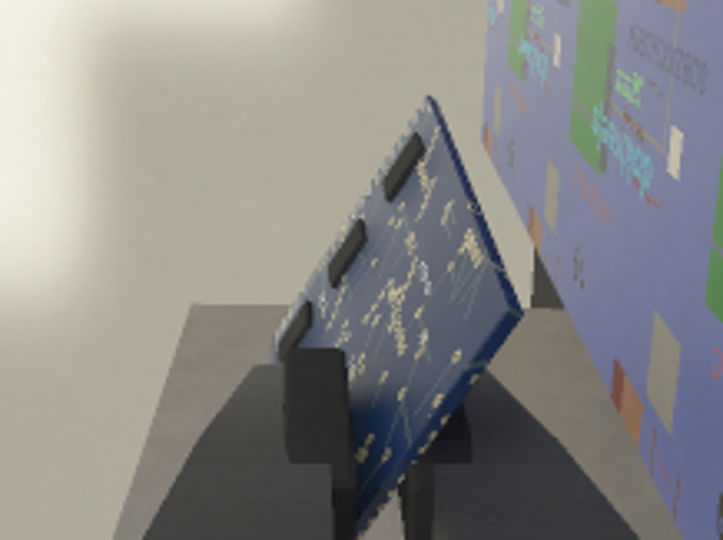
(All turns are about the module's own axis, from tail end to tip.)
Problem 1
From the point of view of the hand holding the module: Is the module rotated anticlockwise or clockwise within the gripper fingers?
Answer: clockwise

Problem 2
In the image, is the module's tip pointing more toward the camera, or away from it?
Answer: away

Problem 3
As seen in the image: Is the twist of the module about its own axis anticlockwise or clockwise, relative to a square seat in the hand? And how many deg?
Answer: 30° clockwise

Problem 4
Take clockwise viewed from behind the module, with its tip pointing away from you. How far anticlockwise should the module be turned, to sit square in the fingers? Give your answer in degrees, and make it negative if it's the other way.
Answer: 30
